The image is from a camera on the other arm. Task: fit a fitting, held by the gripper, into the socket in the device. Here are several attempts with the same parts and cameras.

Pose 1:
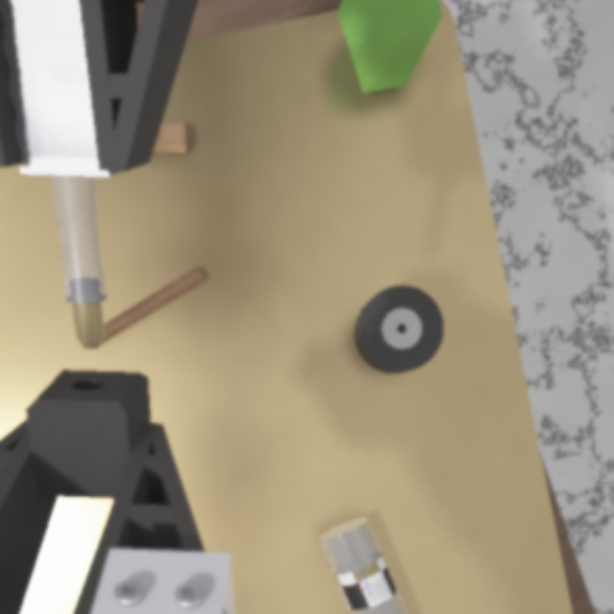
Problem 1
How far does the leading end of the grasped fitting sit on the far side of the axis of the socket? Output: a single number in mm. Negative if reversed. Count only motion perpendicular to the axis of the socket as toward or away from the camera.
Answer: 5.8
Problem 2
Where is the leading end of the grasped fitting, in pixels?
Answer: (91, 347)
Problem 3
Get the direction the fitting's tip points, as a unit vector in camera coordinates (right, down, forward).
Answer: [-0.02, 0.88, 0.47]
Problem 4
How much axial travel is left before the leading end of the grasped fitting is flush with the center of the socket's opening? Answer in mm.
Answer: 4.8 mm

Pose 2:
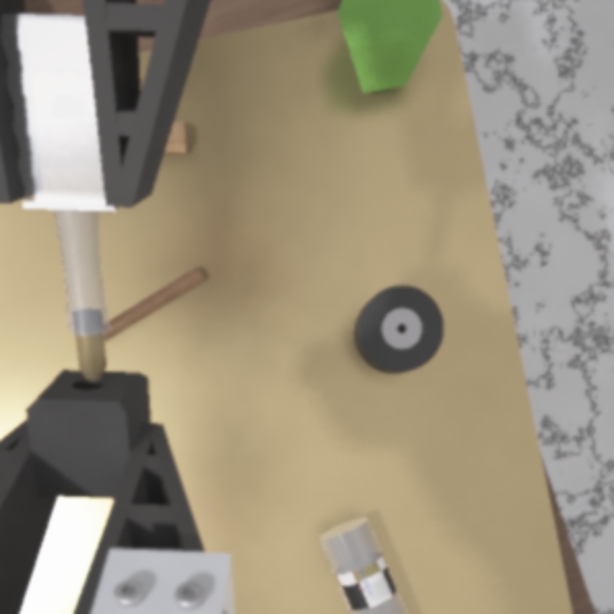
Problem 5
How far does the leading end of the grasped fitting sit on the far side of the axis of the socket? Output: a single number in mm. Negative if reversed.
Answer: 3.1
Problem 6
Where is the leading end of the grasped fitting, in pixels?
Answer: (94, 377)
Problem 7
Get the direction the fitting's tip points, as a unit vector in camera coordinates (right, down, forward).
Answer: [-0.02, 0.88, 0.47]
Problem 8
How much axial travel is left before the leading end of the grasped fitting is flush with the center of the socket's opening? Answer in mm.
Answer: 0.1 mm

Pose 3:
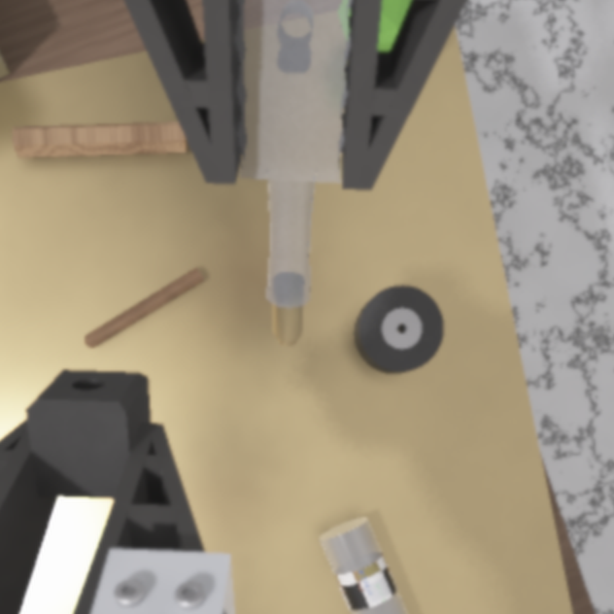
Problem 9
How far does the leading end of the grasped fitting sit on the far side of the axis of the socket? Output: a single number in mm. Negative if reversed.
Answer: -5.0
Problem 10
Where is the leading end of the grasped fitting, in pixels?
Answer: (287, 341)
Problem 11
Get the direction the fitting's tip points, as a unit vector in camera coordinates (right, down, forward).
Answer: [-0.03, 0.72, 0.69]
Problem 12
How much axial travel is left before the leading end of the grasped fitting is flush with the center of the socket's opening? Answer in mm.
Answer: 8.5 mm

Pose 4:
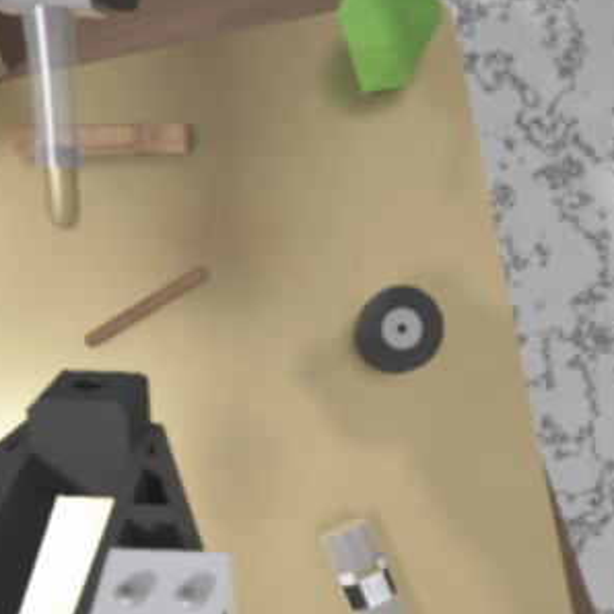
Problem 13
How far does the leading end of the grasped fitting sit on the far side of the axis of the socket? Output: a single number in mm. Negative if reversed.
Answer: -2.9
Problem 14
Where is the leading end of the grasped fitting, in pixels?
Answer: (65, 228)
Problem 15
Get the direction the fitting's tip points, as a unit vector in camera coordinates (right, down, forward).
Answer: [-0.04, 0.92, 0.39]
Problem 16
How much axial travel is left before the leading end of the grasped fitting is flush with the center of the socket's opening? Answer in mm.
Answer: 26.5 mm

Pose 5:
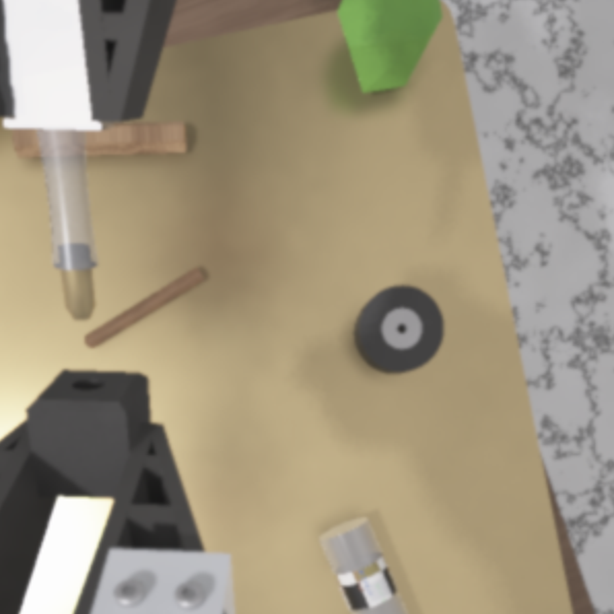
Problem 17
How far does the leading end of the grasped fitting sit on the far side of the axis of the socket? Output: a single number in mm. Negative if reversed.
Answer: -0.1
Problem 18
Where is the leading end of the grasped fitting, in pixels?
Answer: (81, 318)
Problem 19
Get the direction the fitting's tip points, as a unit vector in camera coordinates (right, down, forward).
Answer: [-0.02, 0.88, 0.47]
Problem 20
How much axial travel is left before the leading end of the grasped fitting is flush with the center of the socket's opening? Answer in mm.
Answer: 11.7 mm

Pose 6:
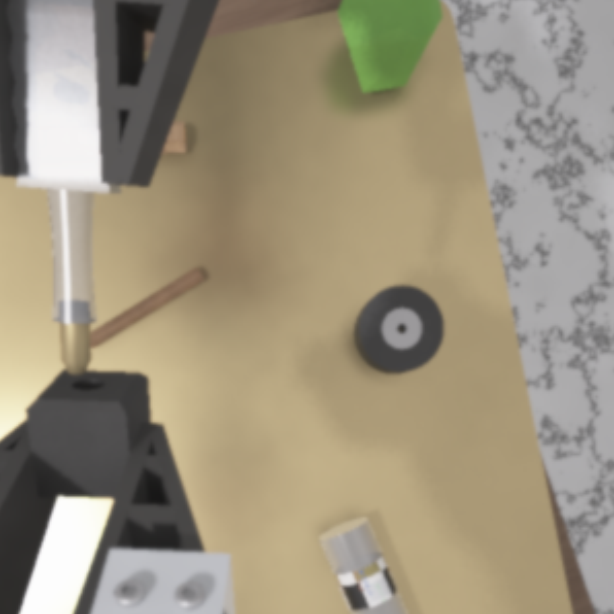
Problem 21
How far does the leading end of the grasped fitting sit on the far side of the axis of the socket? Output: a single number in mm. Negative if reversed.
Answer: -1.6
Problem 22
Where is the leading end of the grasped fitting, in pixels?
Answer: (76, 372)
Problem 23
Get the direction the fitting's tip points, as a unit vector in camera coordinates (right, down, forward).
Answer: [-0.07, 0.94, 0.35]
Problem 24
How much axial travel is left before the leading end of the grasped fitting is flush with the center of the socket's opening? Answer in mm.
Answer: 3.0 mm

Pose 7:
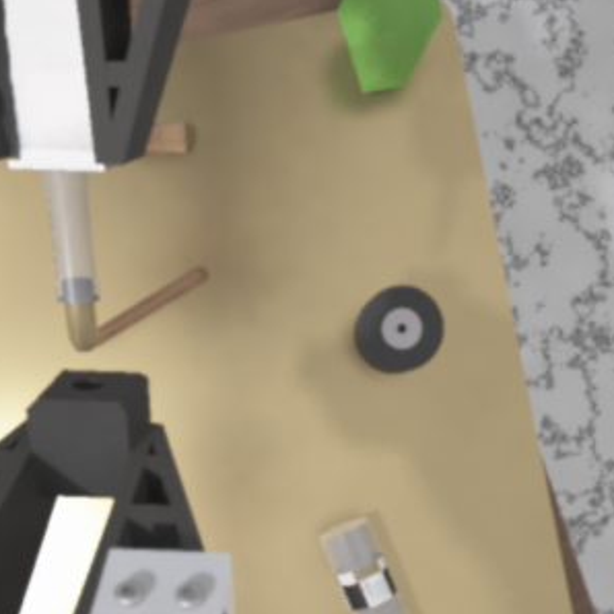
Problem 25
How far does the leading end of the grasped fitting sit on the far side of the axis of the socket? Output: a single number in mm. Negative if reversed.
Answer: 0.0
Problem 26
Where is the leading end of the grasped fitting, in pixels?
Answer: (84, 349)
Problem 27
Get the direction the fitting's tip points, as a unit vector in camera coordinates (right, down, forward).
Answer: [-0.02, 0.88, 0.47]
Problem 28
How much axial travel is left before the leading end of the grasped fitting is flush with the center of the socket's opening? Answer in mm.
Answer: 6.2 mm

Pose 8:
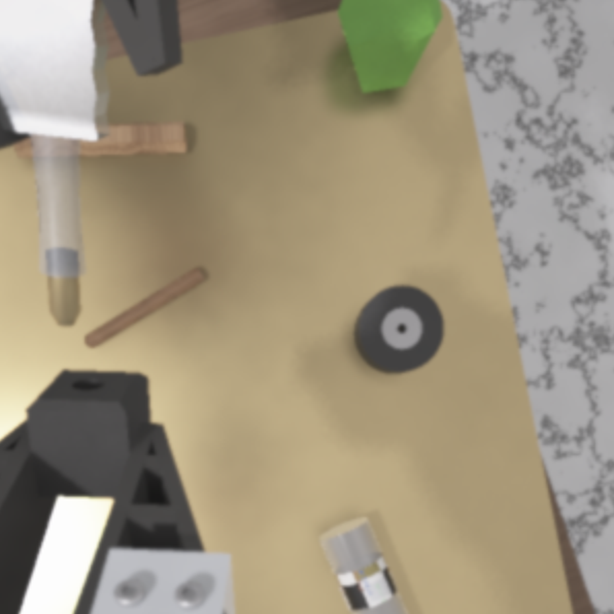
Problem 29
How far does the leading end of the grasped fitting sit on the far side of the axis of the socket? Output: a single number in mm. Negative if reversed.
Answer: -2.1
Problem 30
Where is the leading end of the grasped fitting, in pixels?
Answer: (66, 323)
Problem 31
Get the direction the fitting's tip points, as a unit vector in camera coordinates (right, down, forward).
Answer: [-0.10, 0.85, 0.51]
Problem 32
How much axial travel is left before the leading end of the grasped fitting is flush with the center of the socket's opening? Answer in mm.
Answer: 11.5 mm
